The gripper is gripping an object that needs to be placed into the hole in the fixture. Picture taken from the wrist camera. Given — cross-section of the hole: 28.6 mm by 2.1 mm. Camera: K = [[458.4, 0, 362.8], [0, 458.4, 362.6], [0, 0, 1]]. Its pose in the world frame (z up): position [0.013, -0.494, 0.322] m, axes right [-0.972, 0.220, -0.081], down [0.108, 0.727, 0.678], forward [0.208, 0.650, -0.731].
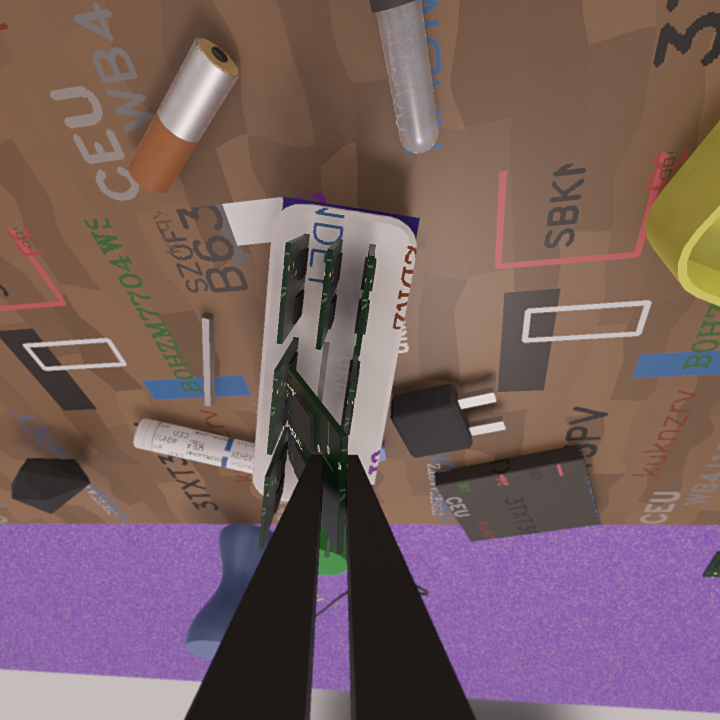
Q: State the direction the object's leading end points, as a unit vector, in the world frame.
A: [0.53, 0.23, -0.82]
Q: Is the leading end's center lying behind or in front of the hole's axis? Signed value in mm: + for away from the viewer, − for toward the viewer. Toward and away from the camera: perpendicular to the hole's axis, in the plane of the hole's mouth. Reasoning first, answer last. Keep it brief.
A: Leading end at (290, 413), hole at (322, 378)
Gap along the axis ≈ 43.1 mm
Pushed straight in, it lands at (310, 362)
Its miss has a component of 11.1 px toward the viewer
Scale that way ≈ 2.54 px/mm
Offset = 11.1 / 2.54 = 4.4 mm
Answer: -4.4
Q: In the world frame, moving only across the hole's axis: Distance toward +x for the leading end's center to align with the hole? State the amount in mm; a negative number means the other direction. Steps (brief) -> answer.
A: Move to the right ≈ 5.8 mm, along [-0.86, 0.50, 0.08]
Move away from the viewer ≈ 4.4 mm, along [0.49, 0.78, 0.40]
x: 5.8 × -0.86 + 4.4 × 0.49 = -2.8 mm
Answer: -2.8
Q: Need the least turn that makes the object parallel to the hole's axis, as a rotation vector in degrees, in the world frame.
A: [6, 22, 10]
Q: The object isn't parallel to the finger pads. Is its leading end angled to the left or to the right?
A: Left
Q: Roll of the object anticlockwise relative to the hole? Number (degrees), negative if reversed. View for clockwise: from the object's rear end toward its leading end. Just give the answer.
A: 6
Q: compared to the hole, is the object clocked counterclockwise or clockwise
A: counterclockwise
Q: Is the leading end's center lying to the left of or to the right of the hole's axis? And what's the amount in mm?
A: Left, 5.8 mm
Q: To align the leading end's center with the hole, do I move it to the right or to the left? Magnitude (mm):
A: Right, 5.8 mm
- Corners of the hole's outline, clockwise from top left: (323, 341), (329, 342), (320, 413), (314, 412)
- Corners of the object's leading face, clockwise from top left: (287, 366), (293, 366), (293, 457), (288, 458)
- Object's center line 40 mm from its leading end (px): (342, 498)
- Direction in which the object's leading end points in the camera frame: [-0.40, -0.33, 0.86]
